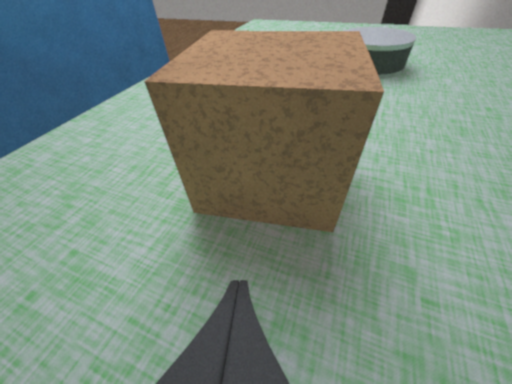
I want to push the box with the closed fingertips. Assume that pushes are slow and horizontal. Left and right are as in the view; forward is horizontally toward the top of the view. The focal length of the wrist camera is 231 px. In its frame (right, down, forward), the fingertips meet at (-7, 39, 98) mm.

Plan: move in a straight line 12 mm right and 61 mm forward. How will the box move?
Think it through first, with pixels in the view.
The push goes from (239, 283) to (265, 182).
In the view, it goes mostly up.
The center of mass is at (270, 128). Projected to the push's height, it's at (270, 162).
The push's line passes through the center of mass.
Pushing up, through the center of mass, slides it with almost no turn.
Answer: It slides along with almost no turn.

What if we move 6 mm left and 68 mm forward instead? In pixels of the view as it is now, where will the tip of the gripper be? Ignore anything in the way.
(235, 175)

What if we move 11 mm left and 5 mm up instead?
(210, 278)

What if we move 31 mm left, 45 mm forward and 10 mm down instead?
(191, 215)
